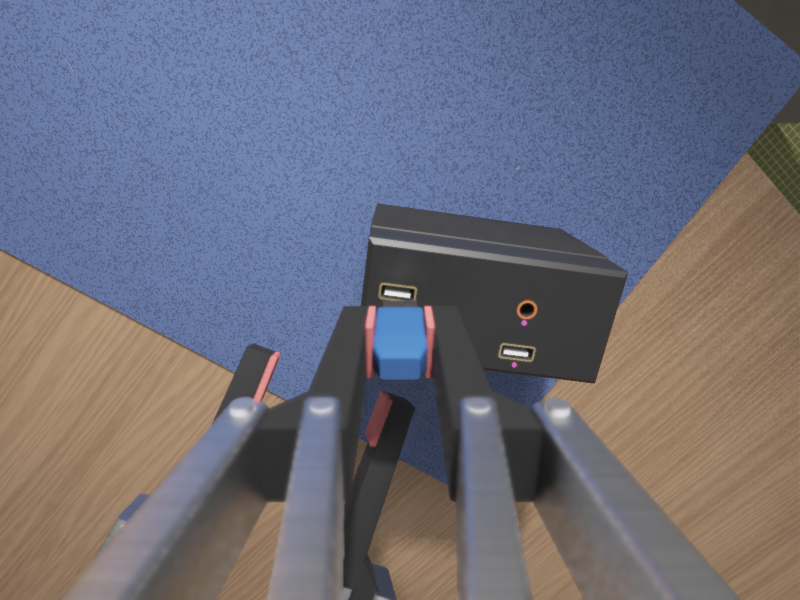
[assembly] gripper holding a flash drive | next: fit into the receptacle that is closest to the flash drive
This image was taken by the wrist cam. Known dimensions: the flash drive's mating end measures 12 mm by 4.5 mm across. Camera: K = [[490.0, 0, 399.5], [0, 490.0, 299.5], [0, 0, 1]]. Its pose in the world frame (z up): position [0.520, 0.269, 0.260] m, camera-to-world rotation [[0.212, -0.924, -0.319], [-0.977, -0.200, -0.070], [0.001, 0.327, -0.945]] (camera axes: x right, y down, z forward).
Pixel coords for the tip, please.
(400, 306)

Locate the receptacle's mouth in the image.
(397, 293)

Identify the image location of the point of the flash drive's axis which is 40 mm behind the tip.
(399, 357)

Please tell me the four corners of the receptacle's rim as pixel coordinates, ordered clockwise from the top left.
(381, 284), (415, 288), (413, 301), (380, 297)

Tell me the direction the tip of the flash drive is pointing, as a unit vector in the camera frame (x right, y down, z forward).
[0.00, -0.34, 0.94]

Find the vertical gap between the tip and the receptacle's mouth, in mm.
11.1 mm

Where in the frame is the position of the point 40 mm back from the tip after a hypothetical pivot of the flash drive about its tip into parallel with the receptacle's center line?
(400, 355)

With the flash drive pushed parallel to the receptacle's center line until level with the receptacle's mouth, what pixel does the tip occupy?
(400, 296)

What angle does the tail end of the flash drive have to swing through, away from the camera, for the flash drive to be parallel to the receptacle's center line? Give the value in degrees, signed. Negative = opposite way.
-1

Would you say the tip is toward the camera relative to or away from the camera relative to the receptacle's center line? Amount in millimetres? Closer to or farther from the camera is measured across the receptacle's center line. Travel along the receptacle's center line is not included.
away, 1.2 mm

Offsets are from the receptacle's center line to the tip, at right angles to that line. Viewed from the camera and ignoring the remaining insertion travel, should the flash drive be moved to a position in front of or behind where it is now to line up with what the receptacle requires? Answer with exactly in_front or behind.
in_front

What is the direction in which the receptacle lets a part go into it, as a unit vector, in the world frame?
[0.00, 0.00, -1.00]

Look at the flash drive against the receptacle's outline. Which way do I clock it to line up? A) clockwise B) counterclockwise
A

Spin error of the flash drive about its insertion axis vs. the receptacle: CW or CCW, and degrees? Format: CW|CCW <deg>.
CCW 8

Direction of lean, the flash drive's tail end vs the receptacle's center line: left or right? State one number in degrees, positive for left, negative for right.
0

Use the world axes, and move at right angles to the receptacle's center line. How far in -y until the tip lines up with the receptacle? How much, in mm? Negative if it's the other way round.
-1.1

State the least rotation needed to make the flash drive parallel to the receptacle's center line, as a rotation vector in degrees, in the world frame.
[0, 1, 0]

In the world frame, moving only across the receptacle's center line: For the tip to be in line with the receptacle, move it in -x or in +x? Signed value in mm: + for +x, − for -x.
1.0
